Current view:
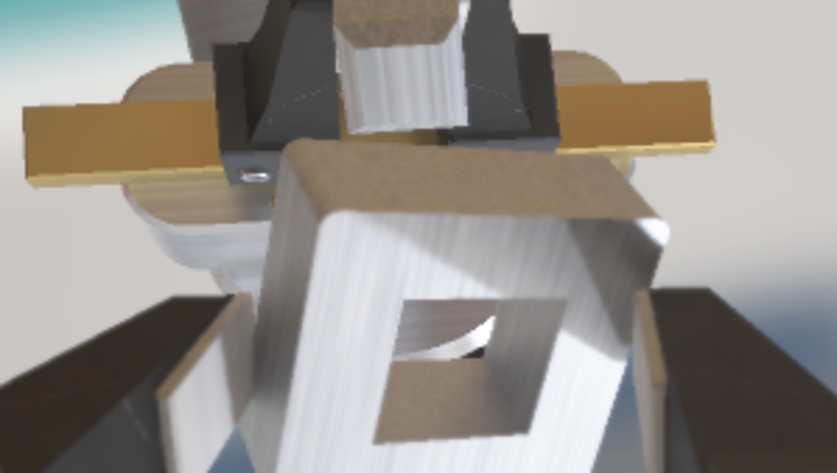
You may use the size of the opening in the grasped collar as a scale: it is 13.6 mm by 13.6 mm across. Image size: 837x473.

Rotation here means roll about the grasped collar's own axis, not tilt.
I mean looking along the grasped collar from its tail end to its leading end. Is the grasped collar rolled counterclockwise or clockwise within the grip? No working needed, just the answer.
Clockwise
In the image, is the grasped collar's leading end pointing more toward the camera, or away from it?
Away
